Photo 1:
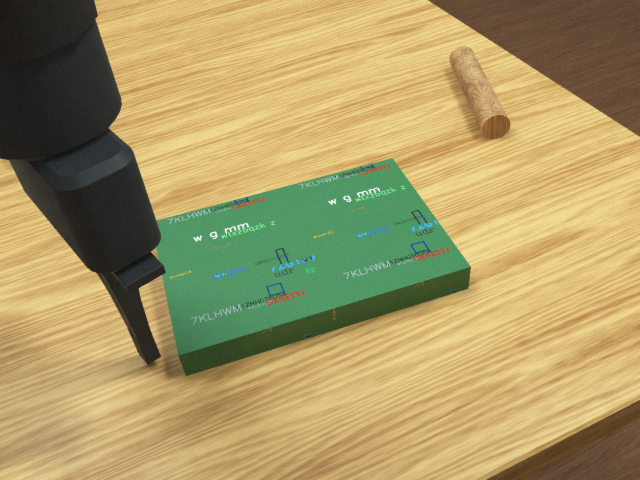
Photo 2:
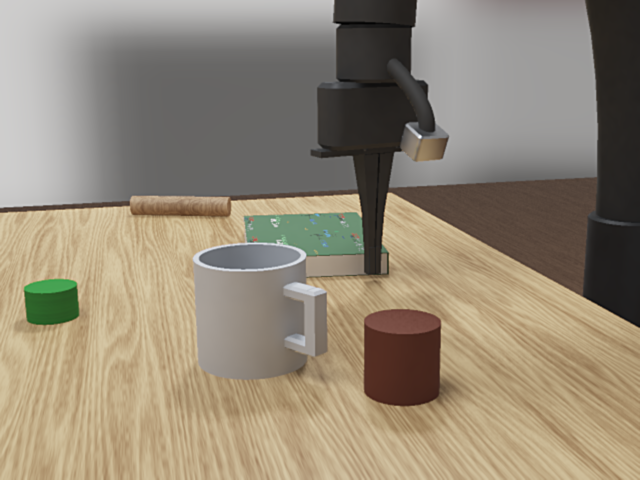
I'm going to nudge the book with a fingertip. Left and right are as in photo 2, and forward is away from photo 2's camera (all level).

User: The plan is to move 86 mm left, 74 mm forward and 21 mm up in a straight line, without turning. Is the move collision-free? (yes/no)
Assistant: no
